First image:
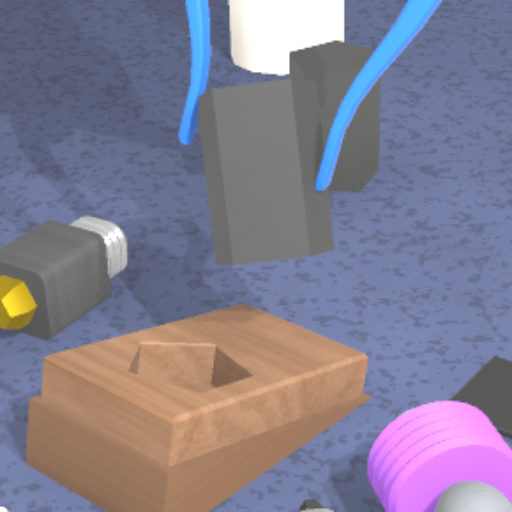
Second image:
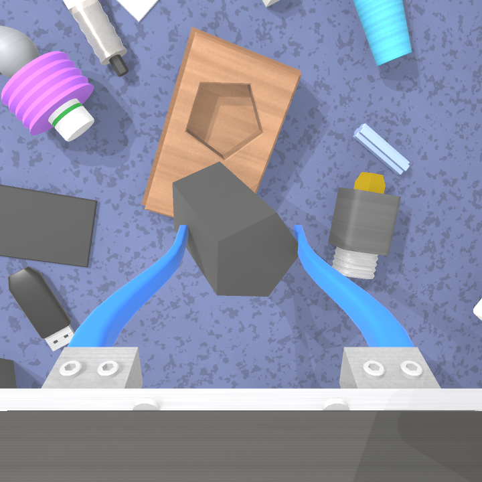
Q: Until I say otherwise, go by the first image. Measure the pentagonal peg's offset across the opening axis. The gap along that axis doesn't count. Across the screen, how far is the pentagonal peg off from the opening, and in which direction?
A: 21.4 mm to the right
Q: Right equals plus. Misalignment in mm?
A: 21.4 mm
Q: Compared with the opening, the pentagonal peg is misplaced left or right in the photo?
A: Right
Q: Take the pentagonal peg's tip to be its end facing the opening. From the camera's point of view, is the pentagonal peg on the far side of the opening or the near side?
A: The far side
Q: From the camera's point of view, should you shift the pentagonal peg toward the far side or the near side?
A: The near side
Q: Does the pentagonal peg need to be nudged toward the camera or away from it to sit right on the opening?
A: Toward it
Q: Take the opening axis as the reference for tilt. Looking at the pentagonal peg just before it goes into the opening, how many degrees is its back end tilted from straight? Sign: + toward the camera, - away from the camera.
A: -15°
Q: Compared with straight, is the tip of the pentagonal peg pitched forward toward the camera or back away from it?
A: The tip is pitched forward toward the camera.
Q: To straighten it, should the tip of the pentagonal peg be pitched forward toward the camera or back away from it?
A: The tip should be pitched back away from the camera.
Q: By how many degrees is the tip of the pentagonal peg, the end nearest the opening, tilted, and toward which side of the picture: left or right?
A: 14° to the right
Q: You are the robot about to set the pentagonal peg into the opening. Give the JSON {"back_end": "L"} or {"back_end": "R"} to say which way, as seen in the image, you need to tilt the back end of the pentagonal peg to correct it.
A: {"back_end": "R"}
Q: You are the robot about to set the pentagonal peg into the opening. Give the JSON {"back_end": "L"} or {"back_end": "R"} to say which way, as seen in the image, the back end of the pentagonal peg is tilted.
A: {"back_end": "L"}
